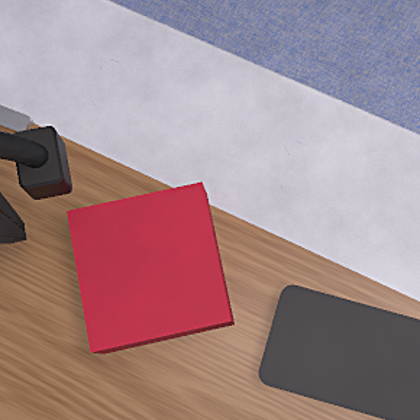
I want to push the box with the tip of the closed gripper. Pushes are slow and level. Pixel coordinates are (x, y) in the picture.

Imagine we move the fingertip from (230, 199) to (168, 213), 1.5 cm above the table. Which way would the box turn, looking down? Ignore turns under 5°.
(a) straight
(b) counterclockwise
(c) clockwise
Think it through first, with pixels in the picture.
In the picture, it goes mostly left.
The center of mass is at (152, 268).
The push's line passes above the center of mass.
Pushing left, above the center of mass, turns it counterclockwise.
Answer: b
